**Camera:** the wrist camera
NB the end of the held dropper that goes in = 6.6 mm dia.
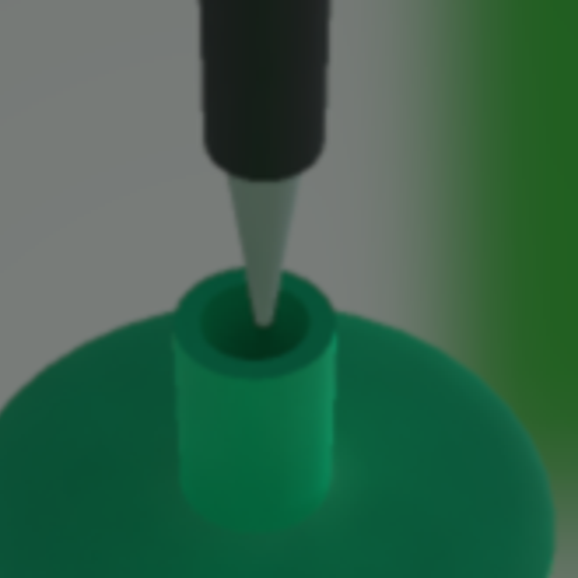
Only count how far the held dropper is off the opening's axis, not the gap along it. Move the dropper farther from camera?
Yes

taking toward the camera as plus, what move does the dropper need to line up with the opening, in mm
-9.1 mm

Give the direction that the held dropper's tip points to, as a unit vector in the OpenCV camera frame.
[-0.01, 0.55, 0.84]

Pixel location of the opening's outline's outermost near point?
[254, 360]

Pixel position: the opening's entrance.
[254, 321]

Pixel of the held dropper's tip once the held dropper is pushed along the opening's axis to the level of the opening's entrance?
[263, 392]

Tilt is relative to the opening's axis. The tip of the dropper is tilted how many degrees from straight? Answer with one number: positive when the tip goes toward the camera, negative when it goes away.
-6.2°

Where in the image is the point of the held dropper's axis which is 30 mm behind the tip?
[264, 51]

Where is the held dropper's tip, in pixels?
[263, 319]
